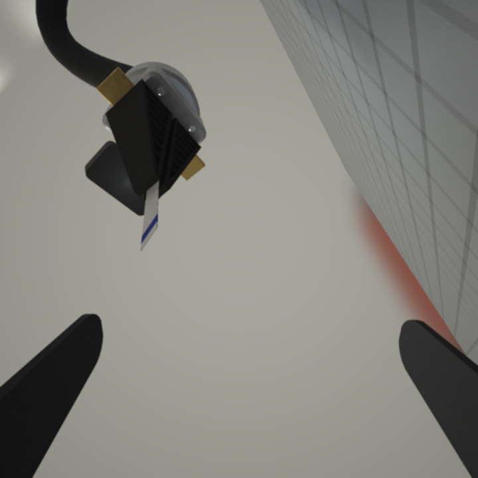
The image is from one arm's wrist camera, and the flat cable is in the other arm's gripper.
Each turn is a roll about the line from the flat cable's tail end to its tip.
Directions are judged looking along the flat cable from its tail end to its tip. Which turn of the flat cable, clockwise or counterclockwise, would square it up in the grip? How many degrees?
Counterclockwise, 16 degrees
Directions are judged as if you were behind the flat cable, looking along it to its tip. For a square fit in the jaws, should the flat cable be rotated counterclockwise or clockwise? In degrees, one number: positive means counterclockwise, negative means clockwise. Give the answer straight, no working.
16
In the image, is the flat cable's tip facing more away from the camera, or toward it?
Toward
